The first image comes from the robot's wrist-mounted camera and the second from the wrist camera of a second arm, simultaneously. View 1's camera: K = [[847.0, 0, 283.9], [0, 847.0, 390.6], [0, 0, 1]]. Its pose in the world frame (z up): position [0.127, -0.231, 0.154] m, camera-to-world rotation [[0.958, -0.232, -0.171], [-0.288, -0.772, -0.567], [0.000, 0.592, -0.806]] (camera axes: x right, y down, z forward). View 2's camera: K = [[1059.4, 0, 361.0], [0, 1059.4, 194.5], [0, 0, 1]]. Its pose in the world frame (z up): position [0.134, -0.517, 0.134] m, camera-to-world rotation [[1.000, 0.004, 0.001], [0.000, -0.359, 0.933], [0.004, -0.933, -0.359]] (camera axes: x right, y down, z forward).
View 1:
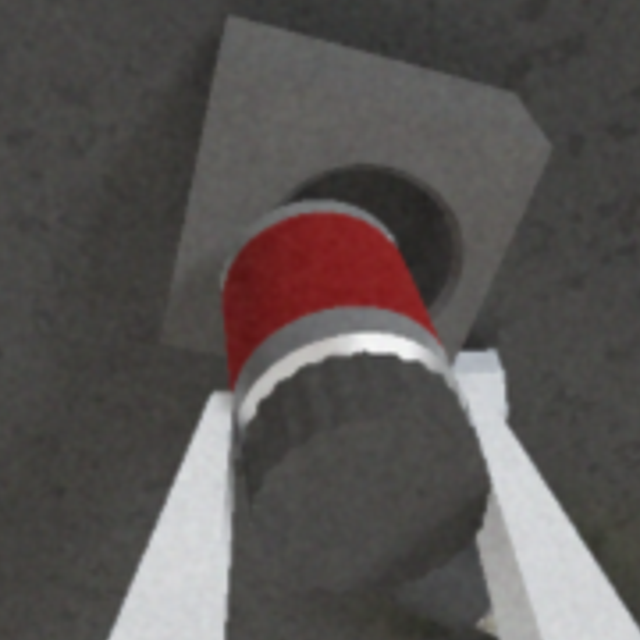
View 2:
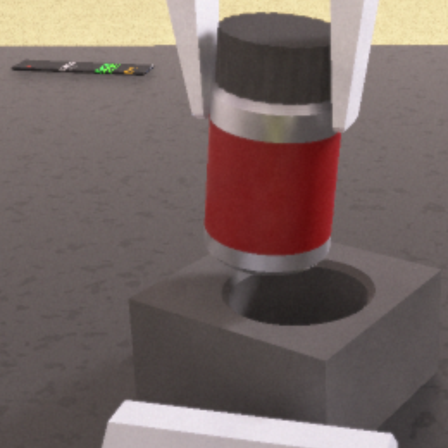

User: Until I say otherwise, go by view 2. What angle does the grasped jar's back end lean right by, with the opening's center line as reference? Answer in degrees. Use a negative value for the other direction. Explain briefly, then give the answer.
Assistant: Leading end at (266, 250)
50 mm back along its center line: (282, 37)
If it were straight, that would be at (259, 33)
The difference has a component of 22.4 px right
At about 4.76 px/mm, that's 22.4 / 4.76 = 4.7 mm
Its back end leans asin(4.7 / 50) = 5° that way, so its leading end points left
Answer: 5
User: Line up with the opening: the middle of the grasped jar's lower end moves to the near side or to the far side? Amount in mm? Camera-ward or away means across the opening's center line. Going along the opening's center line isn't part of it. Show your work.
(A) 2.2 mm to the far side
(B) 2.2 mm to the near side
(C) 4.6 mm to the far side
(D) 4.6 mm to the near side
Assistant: View 2: leading end at (266, 250), opening at (298, 289)
View 1: leading end at (310, 278), opening at (358, 264)
Let g be the gap along the axis, d the offset away from view 2's camera, and s the offset to the right in view 2
s ≈ -7.1 mm
In view 2 it looks 9.2 mm out along the axis: 0.9 g + 0.44 d + 0.01 s = 9.2
In view 1 it looks 0.9 mm out along the axis: 0.47 g - 0.87 d - 0.16 s = 0.9
Solving: g = 8.0 mm, d = 4.6 mm
Answer: D
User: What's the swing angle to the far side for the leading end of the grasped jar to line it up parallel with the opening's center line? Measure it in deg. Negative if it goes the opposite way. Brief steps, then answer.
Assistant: If it were straight, the grasped jar would be seen about 66° from end-on
It's seen about 63° from end-on
Its back end leans 66 - 63 = 3° to the near side, so its leading end points to the far side
Answer: -3
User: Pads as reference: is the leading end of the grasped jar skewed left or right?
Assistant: Left
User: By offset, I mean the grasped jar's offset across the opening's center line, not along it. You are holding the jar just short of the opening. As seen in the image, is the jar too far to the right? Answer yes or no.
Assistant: No
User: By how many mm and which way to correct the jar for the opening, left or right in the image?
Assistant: 7.1 mm right
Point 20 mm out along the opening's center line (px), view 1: (368, 328)
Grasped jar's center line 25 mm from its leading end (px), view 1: (335, 370)
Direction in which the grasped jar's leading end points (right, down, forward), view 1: [-0.11, -0.60, 0.79]
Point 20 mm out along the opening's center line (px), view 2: (297, 207)
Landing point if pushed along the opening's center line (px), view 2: (267, 281)
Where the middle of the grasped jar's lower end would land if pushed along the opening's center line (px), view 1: (309, 255)
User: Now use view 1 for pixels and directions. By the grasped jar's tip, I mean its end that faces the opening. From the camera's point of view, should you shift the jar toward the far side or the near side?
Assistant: The far side
